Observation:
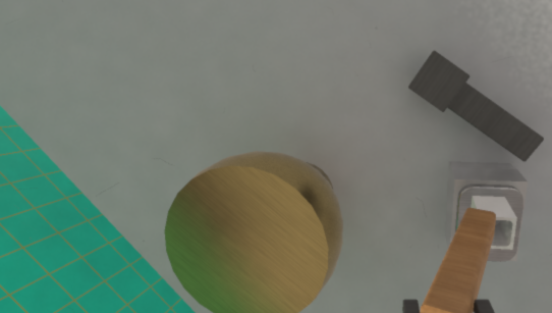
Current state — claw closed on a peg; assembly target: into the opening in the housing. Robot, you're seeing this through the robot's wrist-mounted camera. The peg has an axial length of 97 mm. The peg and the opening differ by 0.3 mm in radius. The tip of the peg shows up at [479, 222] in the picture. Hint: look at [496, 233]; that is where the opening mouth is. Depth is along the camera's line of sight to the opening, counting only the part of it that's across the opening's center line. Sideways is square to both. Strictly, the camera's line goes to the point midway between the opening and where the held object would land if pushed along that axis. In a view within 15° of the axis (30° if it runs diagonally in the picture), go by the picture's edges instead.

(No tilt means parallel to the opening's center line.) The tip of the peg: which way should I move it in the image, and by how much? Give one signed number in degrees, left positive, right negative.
17°
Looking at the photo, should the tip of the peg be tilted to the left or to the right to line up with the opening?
To the left.
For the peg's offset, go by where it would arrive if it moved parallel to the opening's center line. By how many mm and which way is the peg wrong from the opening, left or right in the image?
7 mm left
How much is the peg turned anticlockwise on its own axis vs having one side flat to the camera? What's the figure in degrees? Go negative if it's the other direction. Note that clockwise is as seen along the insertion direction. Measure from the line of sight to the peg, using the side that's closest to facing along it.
+12
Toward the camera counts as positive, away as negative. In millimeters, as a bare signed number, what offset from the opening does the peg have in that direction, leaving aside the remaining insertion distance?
14
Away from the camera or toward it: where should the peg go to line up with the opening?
Away from it
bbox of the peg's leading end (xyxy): [464, 206, 496, 238]
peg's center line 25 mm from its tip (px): [472, 241]
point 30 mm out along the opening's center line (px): [507, 258]
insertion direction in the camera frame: [0.12, -0.31, 0.94]
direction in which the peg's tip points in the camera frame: [0.43, -0.31, 0.85]
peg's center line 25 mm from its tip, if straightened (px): [487, 243]
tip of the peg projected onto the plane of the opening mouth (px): [478, 218]
